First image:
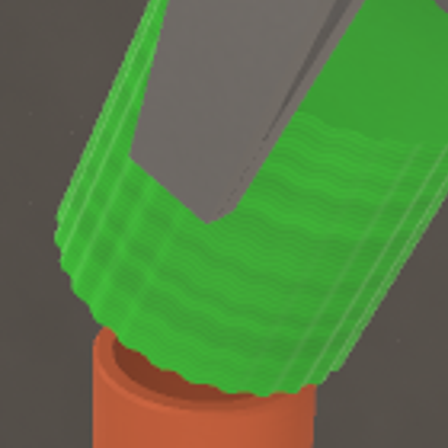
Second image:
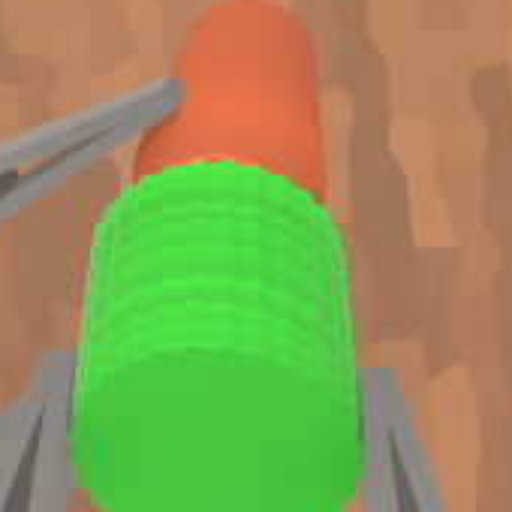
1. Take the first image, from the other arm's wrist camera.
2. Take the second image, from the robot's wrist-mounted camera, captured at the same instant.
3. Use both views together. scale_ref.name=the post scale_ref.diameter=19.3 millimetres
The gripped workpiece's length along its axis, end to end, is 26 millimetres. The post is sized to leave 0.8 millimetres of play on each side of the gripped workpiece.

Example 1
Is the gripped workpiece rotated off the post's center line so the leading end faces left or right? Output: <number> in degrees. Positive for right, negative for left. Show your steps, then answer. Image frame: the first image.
Leading end at [206, 270]
10 mm back along its center line: [251, 183]
If it were straight, that would be at [209, 162]
The difference has a component of 42.6 px right
At about 12.38 px/mm, that's 42.6 / 12.38 = 3.4 mm
Its rear end leans asin(3.4 / 10) = 20° that way, so its leading end points left
Final answer: -20
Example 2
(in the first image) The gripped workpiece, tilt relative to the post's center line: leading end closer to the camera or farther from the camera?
farther
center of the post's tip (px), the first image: [204, 349]
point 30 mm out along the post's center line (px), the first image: [214, 20]
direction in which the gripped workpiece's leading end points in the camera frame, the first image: [-0.32, 0.78, 0.53]
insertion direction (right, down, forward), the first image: [0.00, 0.94, 0.35]
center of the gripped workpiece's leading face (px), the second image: [216, 261]
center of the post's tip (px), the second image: [219, 240]
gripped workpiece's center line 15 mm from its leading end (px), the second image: [214, 365]
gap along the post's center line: 7.6 mm
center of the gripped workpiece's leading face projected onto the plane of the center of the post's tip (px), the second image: [219, 239]
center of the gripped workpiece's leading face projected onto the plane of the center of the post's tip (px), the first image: [204, 348]
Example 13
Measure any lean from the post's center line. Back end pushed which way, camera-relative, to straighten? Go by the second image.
Toward the camera.
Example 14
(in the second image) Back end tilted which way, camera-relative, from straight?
Away from the camera.
